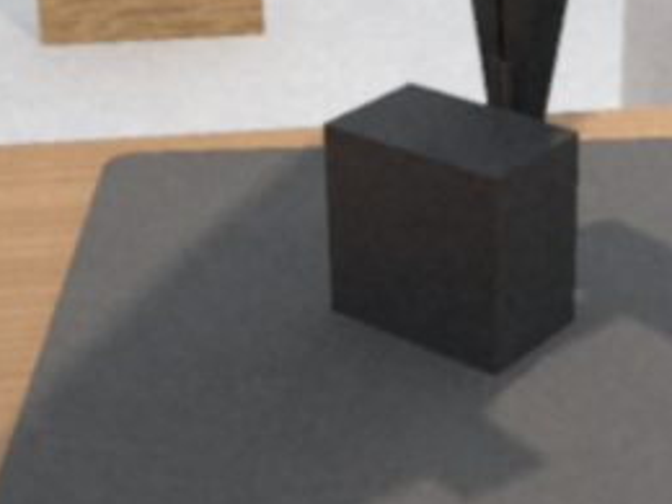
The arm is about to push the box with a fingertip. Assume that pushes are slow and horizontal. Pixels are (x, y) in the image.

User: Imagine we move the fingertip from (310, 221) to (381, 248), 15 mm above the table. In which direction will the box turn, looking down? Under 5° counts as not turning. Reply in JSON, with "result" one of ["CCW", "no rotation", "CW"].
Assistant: {"result": "no rotation"}
